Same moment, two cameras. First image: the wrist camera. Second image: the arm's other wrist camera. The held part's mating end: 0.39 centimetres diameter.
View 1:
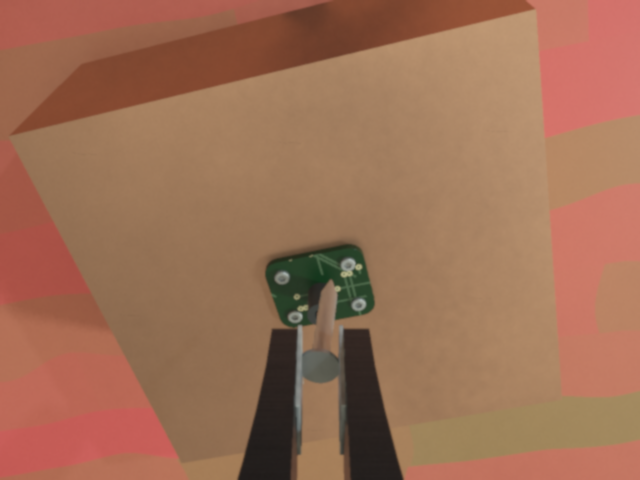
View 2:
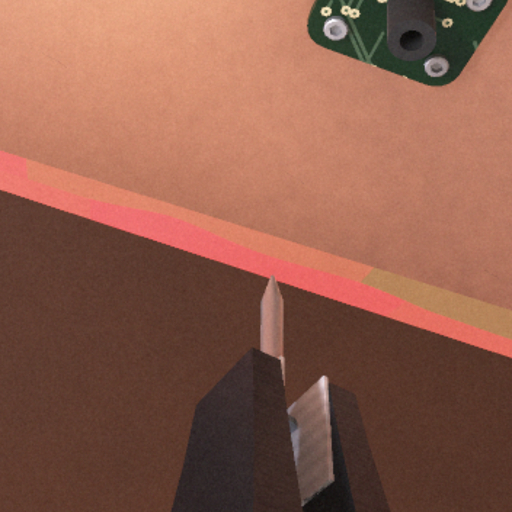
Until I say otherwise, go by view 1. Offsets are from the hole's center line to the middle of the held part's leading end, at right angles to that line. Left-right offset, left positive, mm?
-3 mm
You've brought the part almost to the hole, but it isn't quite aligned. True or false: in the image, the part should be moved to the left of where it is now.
True
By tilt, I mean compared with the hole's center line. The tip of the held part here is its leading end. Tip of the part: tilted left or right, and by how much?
Right by 5°
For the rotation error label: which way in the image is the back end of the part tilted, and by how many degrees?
Left, 5°
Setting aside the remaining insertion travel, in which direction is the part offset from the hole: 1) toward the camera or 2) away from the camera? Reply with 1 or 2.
1
